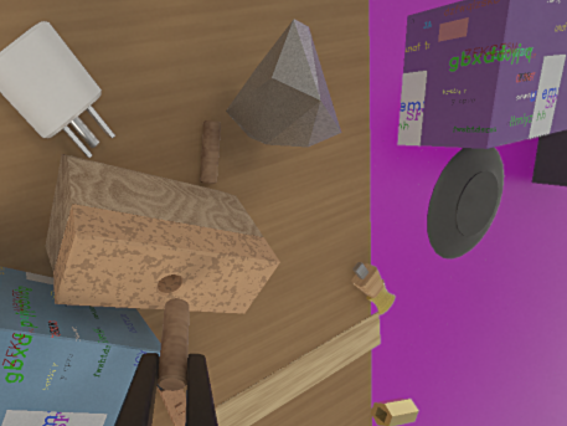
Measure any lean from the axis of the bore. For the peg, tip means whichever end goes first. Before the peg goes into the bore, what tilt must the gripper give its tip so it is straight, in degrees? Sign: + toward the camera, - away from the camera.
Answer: +3.8°
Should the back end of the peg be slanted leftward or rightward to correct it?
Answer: It should be slanted rightward.
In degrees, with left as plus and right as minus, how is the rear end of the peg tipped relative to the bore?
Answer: +17.3°
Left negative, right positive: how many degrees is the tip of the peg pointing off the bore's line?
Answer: 17.3°
